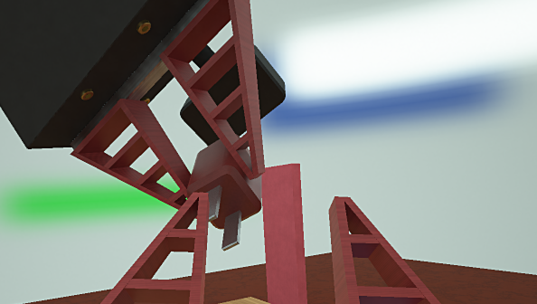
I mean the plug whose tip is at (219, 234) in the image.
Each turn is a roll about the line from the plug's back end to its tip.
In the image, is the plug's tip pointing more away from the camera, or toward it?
Toward
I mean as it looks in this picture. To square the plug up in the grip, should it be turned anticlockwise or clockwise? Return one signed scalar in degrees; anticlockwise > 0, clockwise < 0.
9
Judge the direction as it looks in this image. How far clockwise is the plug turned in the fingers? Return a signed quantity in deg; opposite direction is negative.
9
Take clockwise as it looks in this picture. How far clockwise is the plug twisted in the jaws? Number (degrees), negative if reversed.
9
